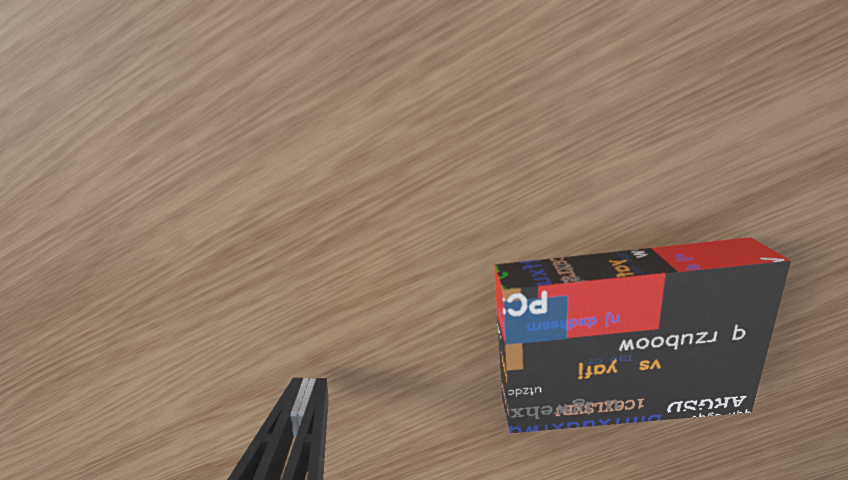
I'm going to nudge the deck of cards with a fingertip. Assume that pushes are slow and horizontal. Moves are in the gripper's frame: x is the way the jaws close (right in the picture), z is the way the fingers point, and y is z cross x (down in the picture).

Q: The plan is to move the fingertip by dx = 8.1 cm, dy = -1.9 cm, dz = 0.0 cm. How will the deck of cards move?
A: It slides along with almost no turn.
